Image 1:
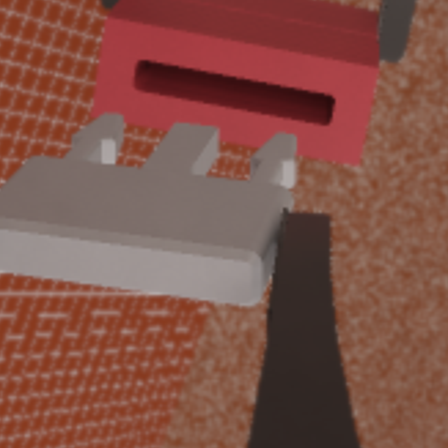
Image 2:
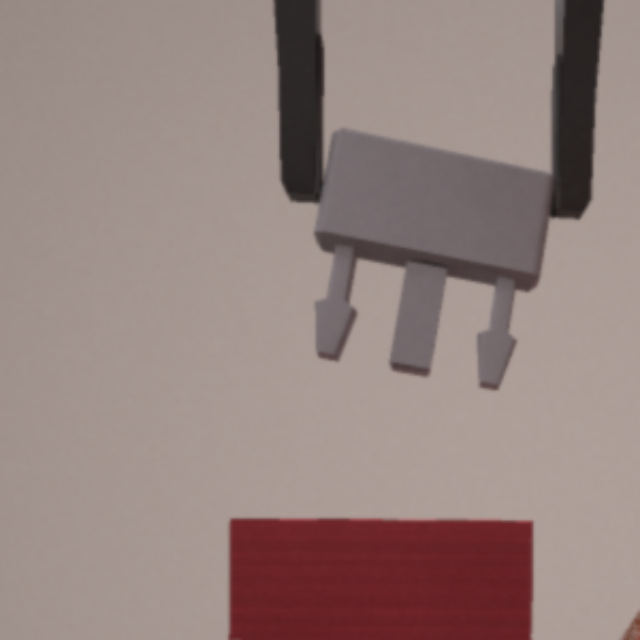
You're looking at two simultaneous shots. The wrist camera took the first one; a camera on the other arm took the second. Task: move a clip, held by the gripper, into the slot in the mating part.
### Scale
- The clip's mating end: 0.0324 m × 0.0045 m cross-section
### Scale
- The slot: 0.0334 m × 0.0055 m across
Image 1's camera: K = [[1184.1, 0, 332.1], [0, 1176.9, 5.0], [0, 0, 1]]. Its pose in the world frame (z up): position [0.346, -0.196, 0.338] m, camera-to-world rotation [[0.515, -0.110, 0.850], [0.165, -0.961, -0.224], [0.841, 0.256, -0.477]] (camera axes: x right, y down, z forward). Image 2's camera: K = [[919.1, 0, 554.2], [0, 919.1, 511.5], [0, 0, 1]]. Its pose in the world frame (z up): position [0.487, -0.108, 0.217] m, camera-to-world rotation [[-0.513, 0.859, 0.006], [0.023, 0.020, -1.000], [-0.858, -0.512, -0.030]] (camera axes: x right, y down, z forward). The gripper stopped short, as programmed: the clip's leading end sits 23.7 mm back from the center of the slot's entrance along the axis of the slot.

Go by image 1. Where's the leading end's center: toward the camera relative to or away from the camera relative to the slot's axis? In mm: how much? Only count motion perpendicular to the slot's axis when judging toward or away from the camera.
0.0 mm
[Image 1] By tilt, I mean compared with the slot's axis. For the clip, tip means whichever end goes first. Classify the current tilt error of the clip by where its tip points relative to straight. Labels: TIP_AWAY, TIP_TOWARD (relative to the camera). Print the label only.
TIP_TOWARD
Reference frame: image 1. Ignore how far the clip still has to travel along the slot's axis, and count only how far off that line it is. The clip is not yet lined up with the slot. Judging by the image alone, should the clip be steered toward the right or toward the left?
Toward the right
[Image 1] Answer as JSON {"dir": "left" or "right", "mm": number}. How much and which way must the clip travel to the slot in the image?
{"dir": "right", "mm": 2.9}
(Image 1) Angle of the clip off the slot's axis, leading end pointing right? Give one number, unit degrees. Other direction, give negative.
7
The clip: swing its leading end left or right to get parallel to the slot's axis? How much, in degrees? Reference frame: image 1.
7° left
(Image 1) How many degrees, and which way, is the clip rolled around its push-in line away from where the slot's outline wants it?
8° counterclockwise.
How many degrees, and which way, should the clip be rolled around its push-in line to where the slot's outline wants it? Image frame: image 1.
8° clockwise.
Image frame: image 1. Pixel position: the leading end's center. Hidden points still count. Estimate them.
(198, 137)
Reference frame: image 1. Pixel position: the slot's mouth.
(234, 92)
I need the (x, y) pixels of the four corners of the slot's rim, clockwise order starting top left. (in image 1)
(136, 58), (336, 95), (330, 126), (131, 89)
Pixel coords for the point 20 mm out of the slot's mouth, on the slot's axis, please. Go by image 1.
(219, 135)
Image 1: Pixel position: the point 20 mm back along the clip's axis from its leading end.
(153, 200)
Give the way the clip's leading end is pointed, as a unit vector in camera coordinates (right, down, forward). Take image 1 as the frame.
[0.18, -0.31, 0.93]
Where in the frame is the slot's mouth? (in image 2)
(390, 519)
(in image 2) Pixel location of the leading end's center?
(409, 371)
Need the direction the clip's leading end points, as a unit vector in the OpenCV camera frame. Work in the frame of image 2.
[-0.15, 0.98, -0.10]
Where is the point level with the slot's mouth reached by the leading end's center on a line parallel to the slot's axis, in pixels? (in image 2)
(408, 519)
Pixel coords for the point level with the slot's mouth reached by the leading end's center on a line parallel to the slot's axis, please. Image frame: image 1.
(217, 86)
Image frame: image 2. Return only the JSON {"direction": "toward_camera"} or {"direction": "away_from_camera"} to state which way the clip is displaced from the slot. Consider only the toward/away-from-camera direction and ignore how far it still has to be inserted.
{"direction": "toward_camera"}
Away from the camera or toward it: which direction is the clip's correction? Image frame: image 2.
Away from the camera.
